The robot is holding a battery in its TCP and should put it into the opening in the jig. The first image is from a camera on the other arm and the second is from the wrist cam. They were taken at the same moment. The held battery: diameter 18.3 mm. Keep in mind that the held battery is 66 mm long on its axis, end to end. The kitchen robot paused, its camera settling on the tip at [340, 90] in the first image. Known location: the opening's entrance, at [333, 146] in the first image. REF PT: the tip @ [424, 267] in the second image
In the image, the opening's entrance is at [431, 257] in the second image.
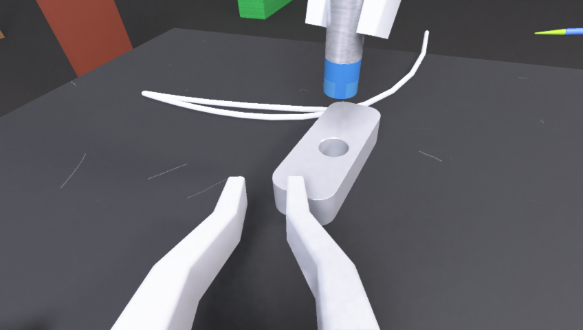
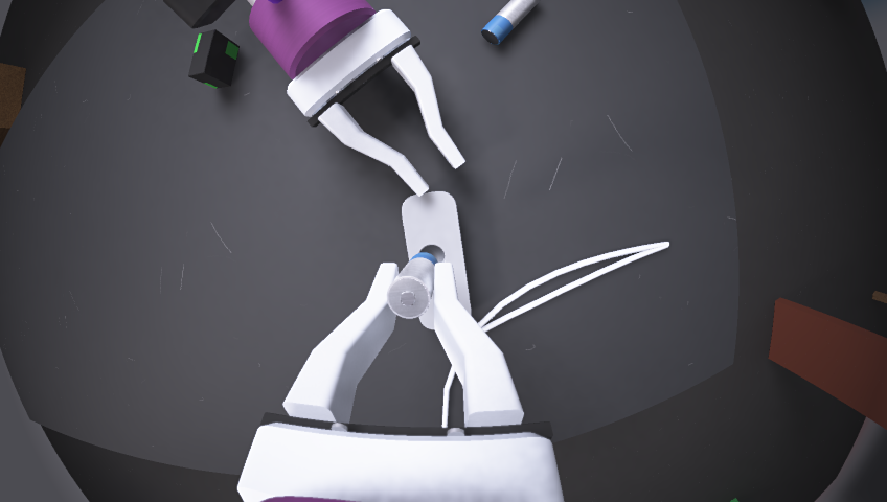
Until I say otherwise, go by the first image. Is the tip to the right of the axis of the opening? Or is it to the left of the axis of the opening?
right
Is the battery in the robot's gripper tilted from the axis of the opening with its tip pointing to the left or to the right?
left
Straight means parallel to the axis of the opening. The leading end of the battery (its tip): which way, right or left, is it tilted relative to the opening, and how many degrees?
Left, 2°
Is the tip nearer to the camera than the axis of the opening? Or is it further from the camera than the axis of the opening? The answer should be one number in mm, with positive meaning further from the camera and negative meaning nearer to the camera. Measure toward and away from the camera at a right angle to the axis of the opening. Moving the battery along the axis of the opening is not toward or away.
-3
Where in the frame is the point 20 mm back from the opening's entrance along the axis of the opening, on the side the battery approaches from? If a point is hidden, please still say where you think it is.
[334, 120]
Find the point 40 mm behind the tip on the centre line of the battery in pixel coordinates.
[347, 12]
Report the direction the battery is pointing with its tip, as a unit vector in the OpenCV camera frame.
[0.03, 0.73, 0.68]
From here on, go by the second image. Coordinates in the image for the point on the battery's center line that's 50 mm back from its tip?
[413, 288]
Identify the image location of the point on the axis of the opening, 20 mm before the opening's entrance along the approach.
[430, 262]
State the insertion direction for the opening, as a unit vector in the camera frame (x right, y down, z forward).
[0.00, -0.15, 0.99]
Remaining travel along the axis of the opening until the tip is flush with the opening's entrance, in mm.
41 mm
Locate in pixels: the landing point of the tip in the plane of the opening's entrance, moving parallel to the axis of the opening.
[427, 256]
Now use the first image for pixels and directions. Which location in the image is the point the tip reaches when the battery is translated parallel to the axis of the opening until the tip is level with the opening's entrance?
[336, 149]
